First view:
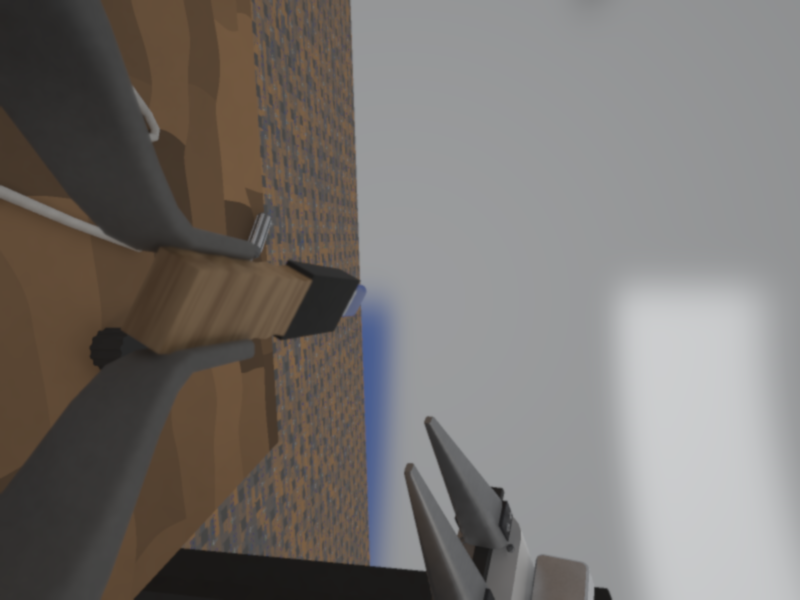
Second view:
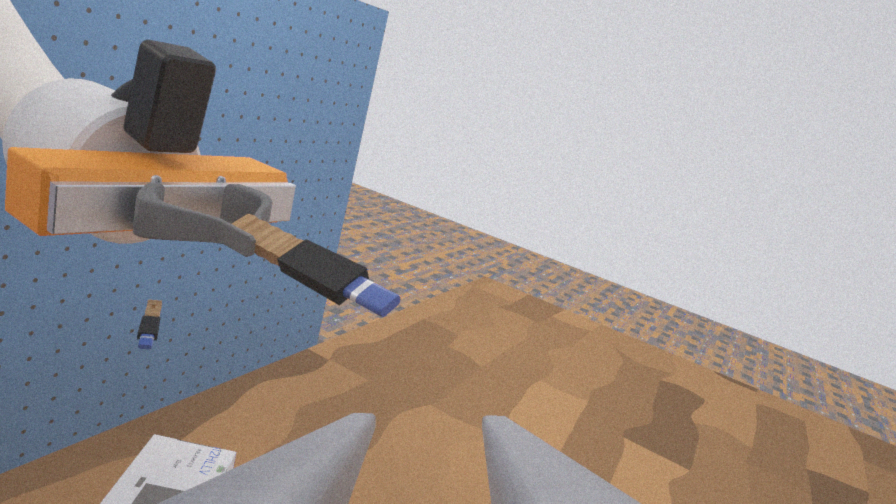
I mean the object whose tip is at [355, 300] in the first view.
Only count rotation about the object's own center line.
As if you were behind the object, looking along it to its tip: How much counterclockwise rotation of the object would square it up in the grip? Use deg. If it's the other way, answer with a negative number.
29
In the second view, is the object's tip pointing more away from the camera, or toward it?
Toward
